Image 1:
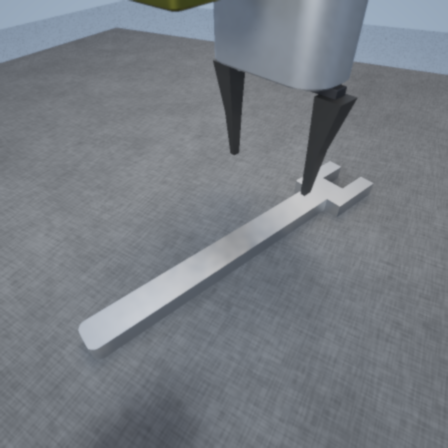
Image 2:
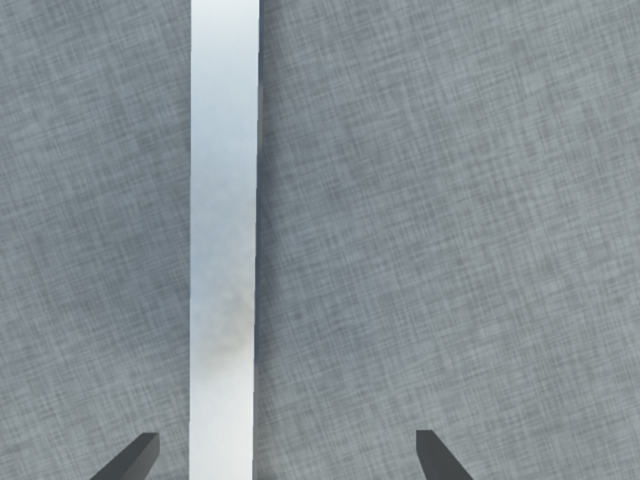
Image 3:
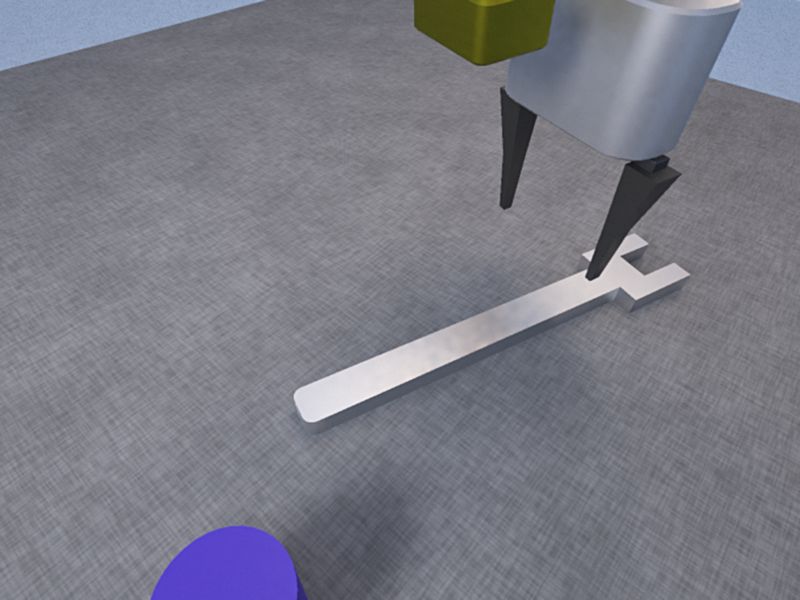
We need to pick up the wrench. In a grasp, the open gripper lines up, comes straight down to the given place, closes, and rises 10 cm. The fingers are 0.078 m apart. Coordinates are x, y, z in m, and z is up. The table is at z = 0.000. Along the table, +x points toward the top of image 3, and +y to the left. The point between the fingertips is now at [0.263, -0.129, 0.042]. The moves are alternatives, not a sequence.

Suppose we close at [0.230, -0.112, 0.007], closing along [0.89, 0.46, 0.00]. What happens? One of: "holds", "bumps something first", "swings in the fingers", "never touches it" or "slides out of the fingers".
holds

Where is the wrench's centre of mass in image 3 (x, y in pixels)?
[522, 318]

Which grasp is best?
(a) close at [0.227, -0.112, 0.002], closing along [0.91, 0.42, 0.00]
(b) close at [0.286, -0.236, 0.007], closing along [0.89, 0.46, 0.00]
(a)

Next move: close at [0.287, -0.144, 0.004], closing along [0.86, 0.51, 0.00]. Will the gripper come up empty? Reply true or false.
true

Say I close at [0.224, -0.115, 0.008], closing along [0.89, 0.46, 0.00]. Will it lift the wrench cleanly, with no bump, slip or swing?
Yes

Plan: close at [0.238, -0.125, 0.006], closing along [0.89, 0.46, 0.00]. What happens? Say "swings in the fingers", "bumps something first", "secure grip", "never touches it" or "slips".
secure grip
